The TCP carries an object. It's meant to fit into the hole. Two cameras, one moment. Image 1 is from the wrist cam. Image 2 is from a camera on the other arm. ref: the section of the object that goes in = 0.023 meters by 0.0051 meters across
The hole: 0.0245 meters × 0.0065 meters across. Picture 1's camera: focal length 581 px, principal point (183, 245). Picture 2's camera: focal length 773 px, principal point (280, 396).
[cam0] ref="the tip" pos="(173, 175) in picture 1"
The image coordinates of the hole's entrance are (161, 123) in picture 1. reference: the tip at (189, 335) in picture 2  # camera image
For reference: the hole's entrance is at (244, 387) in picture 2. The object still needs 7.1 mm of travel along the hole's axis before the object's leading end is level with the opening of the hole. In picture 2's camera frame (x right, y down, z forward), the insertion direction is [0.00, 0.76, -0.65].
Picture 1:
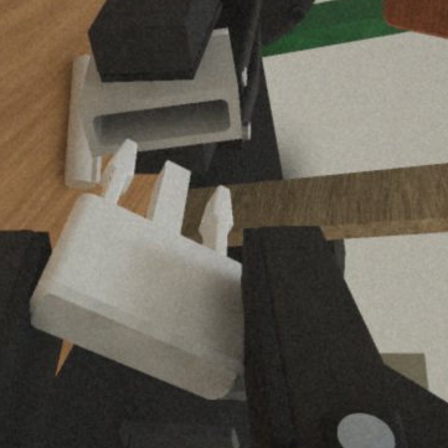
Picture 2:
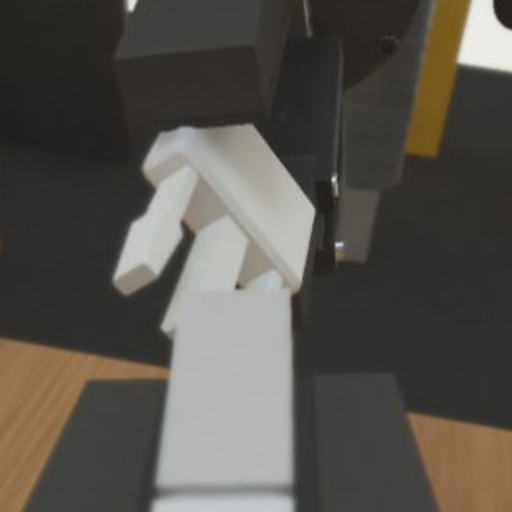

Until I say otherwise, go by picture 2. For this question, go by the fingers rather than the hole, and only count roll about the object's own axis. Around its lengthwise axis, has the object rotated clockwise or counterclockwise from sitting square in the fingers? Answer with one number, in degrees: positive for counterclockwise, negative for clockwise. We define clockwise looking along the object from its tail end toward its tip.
-28

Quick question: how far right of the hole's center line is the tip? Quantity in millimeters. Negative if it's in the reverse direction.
-6.6

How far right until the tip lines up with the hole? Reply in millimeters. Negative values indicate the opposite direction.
6.6

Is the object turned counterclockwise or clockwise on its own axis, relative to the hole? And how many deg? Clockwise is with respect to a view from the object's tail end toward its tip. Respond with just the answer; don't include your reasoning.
35° clockwise

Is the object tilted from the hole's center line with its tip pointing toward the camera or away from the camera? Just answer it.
Toward

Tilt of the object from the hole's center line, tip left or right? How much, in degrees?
8° left

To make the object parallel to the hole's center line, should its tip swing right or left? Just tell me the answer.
Right

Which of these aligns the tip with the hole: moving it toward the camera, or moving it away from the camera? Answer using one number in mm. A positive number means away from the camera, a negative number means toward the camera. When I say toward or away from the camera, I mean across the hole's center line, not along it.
0.1
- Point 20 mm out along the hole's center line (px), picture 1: (159, 190)
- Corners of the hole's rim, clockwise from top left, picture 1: (90, 116), (227, 98), (230, 130), (99, 147)
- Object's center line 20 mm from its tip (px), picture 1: (159, 239)
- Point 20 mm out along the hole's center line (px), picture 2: (249, 269)
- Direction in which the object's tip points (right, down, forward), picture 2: [-0.13, 0.69, -0.71]
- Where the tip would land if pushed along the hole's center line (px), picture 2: (184, 382)
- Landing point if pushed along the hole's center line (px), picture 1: (173, 153)
